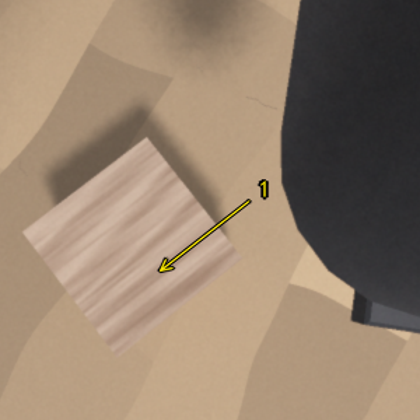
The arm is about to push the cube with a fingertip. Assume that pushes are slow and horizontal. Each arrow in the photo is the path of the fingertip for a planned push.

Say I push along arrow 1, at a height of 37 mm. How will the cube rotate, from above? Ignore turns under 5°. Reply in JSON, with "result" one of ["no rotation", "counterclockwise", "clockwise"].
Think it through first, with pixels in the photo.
The push goes from [249, 201] to [160, 270].
In the photo, it goes mostly left.
The center of mass is at [142, 249].
The push's line passes below the center of mass.
Pushing left, below the center of mass, turns it clockwise.
Answer: {"result": "clockwise"}
